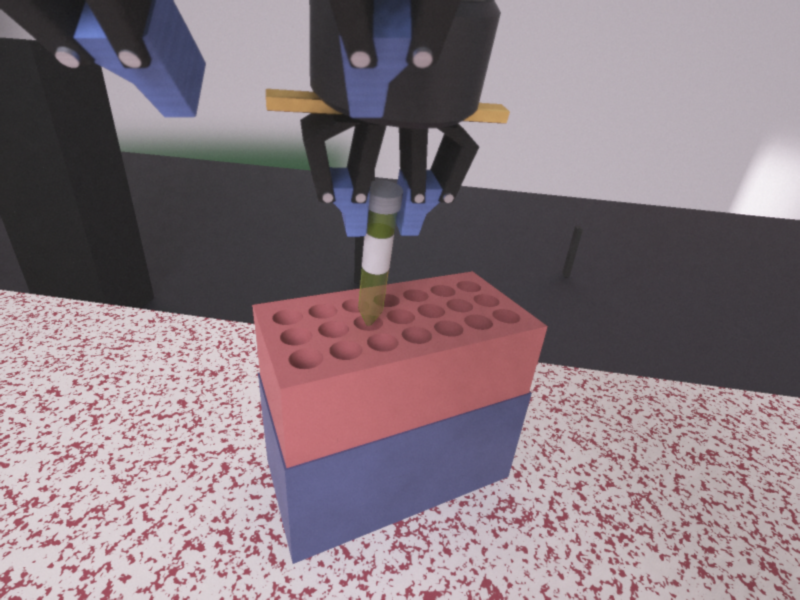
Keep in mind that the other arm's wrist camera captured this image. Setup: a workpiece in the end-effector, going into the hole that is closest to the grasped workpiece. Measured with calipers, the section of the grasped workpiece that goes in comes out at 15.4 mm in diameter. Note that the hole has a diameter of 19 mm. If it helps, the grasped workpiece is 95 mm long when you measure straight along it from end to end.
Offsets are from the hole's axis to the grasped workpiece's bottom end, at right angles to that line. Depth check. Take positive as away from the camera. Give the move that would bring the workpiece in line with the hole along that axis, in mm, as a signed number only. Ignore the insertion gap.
+2.4

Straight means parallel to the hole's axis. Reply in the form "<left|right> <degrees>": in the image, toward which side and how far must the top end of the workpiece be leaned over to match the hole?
left 3.0

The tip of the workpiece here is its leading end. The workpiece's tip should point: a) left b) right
b

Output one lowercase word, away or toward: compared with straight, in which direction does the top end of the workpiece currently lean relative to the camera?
toward

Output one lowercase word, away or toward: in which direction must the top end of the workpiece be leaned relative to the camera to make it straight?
away

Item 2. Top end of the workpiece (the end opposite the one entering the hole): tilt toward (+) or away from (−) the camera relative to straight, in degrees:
13.0°
